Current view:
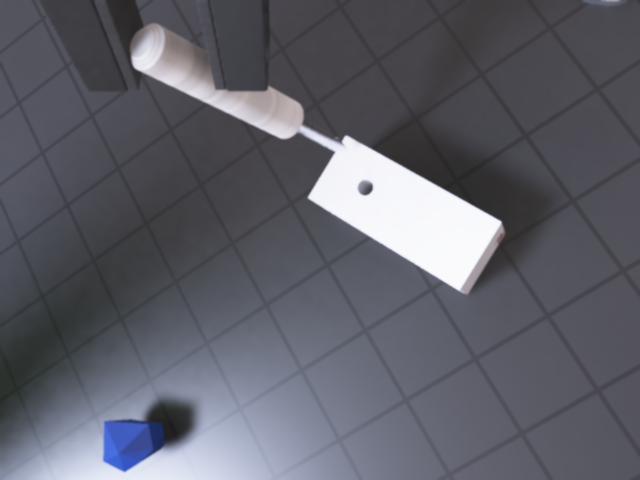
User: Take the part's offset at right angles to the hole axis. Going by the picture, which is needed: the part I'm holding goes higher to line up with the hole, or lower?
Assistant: lower
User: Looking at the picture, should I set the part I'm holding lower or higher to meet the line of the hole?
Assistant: lower
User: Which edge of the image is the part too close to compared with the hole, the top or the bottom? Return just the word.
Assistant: top
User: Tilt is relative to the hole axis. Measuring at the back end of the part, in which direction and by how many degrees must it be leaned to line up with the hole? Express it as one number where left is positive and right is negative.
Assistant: -17.6°
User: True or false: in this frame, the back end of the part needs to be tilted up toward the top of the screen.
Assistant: False
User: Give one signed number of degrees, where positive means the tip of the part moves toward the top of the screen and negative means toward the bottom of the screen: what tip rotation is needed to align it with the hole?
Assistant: 3.4
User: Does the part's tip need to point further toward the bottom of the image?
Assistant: No
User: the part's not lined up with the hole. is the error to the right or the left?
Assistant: to the left
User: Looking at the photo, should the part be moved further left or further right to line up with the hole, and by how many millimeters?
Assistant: Further right, 5 mm
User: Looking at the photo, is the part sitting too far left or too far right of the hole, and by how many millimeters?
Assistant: Too far left, 5 mm
